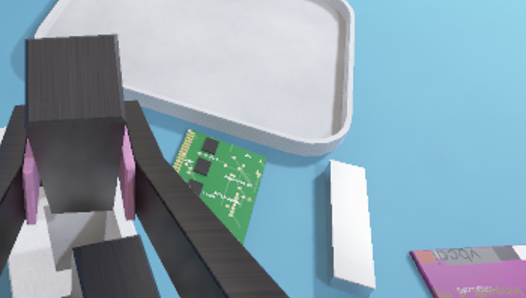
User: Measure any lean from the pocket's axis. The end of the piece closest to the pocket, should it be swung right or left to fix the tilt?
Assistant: It should be swung left.

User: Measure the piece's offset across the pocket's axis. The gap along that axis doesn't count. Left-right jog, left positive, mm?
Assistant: -1.7 mm

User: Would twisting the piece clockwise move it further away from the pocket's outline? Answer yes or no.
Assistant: Yes

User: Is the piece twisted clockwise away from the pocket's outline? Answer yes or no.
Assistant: Yes

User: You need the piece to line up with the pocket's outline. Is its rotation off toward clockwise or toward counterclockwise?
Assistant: It's off toward clockwise.

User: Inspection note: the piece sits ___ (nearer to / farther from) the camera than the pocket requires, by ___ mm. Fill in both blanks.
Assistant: Farther from, 3.1 mm

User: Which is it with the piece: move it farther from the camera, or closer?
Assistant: Move it closer to the camera, 3.1 mm.

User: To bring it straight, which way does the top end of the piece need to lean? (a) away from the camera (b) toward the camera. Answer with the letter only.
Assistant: a

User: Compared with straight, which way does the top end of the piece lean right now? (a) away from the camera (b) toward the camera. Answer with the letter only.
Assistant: b

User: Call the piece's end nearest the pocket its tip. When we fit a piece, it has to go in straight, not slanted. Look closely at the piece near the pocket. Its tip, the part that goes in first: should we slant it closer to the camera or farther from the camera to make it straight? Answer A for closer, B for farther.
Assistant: A
